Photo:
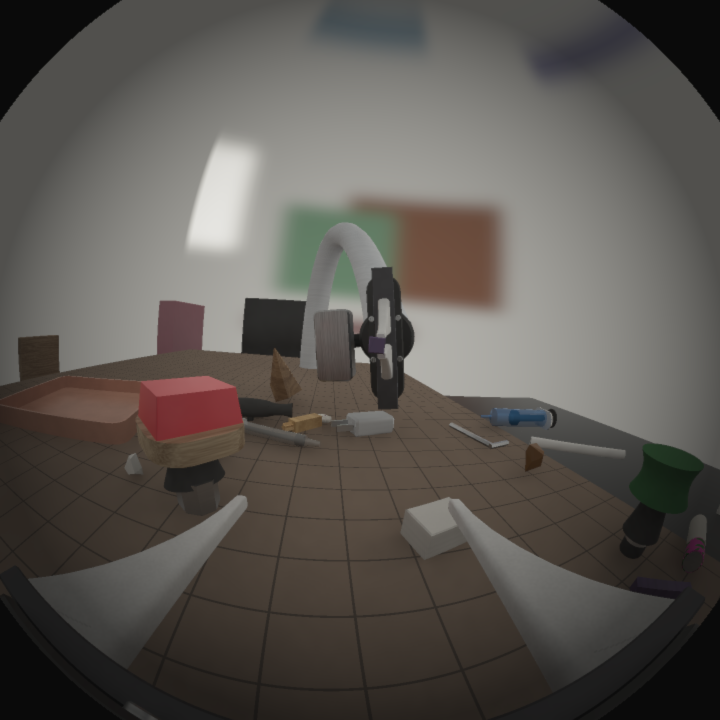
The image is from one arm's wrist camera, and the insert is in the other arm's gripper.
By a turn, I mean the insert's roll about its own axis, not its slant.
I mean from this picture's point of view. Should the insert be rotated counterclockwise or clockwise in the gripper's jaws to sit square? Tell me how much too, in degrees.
Counterclockwise, 8.8°
